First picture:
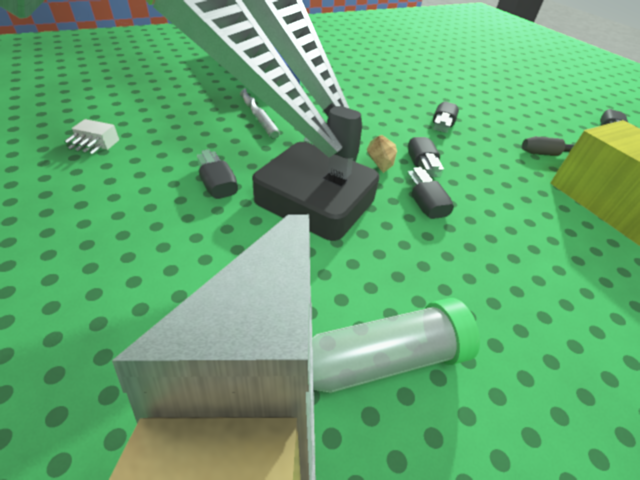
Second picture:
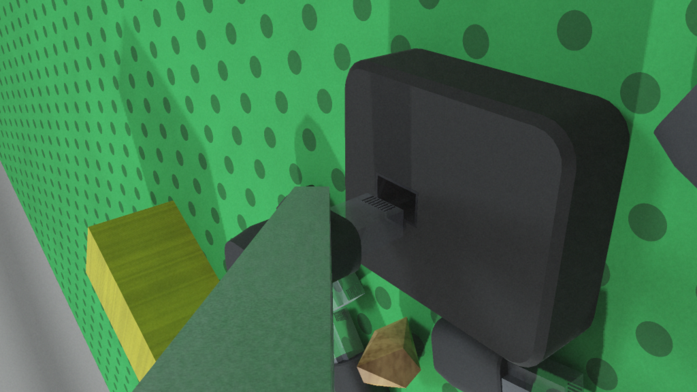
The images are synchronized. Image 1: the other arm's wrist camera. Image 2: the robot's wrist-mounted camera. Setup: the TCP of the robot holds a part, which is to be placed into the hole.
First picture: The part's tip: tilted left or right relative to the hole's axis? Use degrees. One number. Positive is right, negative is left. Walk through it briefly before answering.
Tip at [339, 173]
30 mm back along its center line: [344, 125]
If it were straight, that would be at [346, 125]
The difference has a component of 2.0 px left
At about 1.95 px/mm, that's 2.0 / 1.95 = 1.0 mm
Its rear end leans asin(1.0 / 30) = 2° that way, so its tip points right
=> 2
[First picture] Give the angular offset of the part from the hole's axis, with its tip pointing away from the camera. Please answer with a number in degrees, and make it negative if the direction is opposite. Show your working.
Tip at [339, 173]
30 mm back along its center line: [344, 125]
If it were straight, that would be at [346, 125]
The difference has a component of 0.3 px away from the camera
At about 0.96 px/mm, that's 0.3 / 0.96 = 0.3 mm
Its rear end leans asin(0.3 / 30) = 1° that way, so its tip points towards the camera
=> -1
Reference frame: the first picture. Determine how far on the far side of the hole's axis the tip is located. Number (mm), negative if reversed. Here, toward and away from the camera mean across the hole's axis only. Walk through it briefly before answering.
The first picture: tip at [339, 173], hole at [335, 179]
The second picture: tip at [385, 214], hole at [395, 199]
Let g be the gap along the axis, d the offset away from the first picture's camera, and s the offset to the right in the first picture
s ≈ 2.1 mm
In the first picture it looks 3.4 mm out along the axis: 0.81 g + 0.59 d = 3.4
In the second picture it looks 2.2 mm across the axis (down is positive): 0.99 d - 0.16 s = 2.2
Solving: g = 2.3 mm, d = 2.6 mm
=> 2.6
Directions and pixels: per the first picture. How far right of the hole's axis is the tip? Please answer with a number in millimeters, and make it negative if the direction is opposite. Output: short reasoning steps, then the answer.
Tip at [339, 173], hole at [335, 179]
Gap along the axis ≈ 2.3 mm
Pushed straight in, it lands at [339, 177]
Its miss has a component of 3.6 px right
Scale that way ≈ 1.74 px/mm
Offset = 3.6 / 1.74 = 2.1 mm
=> 2.1
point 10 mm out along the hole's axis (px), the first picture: [337, 164]
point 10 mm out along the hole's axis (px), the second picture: [361, 212]
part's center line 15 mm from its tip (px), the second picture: [334, 236]
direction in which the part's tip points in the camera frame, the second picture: [0.76, -0.29, 0.59]
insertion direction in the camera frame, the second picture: [0.78, -0.29, 0.56]
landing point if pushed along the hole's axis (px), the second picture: [393, 210]
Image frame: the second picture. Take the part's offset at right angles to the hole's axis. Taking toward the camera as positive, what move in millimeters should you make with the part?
2.5 mm
